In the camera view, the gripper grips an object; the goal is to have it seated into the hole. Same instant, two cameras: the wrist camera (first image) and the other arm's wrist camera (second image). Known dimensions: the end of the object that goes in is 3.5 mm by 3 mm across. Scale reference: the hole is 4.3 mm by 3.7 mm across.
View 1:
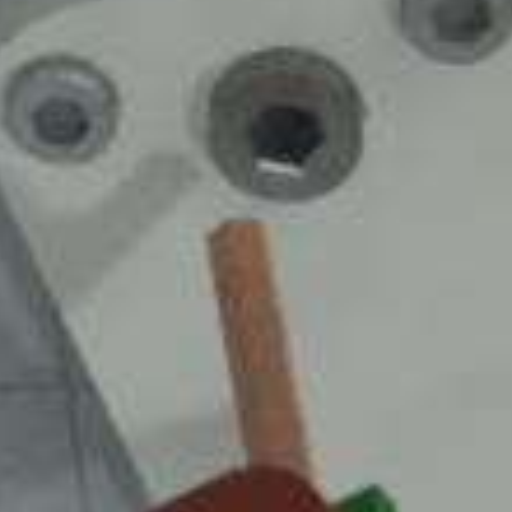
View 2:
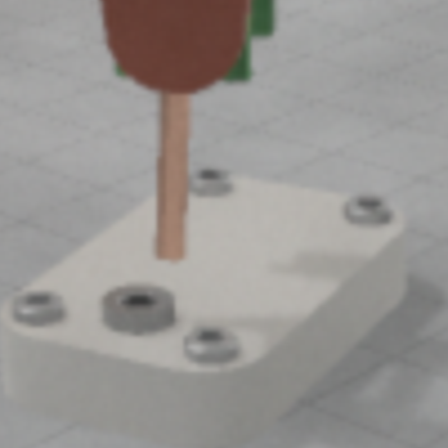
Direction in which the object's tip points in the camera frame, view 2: [-0.02, 1.00, 0.09]
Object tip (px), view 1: (236, 234)
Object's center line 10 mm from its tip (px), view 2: (172, 172)
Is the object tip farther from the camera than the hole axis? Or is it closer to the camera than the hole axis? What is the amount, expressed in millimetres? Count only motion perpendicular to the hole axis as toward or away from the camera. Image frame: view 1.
3 mm farther
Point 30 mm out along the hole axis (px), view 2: (131, 53)
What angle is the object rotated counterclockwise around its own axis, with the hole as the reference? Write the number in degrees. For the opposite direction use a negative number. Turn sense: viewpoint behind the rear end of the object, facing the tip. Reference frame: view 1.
1
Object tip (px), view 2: (170, 259)
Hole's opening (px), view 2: (138, 299)
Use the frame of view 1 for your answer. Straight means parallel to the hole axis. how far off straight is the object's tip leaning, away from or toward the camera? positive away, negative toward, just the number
-13°
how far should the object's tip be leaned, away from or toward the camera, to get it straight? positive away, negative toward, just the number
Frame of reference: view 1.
+13°
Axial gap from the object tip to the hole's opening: 5 mm
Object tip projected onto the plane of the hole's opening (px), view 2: (171, 298)
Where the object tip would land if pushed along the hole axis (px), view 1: (239, 180)
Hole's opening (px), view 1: (285, 139)
